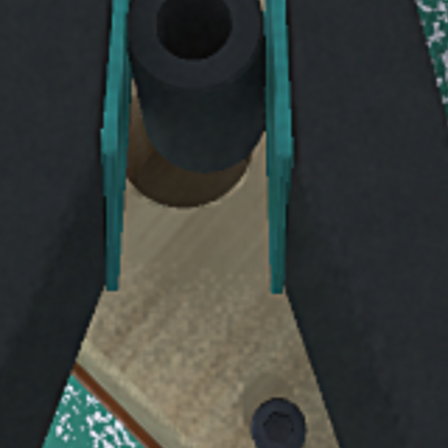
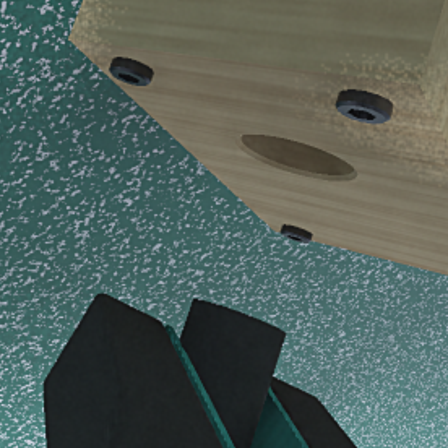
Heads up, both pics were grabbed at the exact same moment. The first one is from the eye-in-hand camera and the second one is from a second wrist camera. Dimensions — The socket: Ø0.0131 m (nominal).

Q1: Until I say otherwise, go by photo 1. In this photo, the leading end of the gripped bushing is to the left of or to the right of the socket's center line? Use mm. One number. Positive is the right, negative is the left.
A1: 2.2
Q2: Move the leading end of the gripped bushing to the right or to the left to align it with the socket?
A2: left
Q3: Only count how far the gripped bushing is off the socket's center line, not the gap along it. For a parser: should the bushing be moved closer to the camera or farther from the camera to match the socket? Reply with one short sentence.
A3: It should be moved farther from the camera.
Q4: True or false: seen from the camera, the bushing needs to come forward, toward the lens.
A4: False
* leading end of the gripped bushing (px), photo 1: (205, 110)
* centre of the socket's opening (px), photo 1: (184, 136)
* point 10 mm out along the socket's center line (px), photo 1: (177, 98)
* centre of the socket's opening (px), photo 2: (294, 158)
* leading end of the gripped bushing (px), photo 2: (238, 316)
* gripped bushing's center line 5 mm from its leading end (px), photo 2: (224, 359)
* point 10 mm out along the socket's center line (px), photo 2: (269, 236)
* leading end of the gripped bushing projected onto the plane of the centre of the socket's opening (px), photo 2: (294, 144)
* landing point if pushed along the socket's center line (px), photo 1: (216, 187)
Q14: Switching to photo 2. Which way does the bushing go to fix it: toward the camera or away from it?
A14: Away from the camera, 5.7 mm.
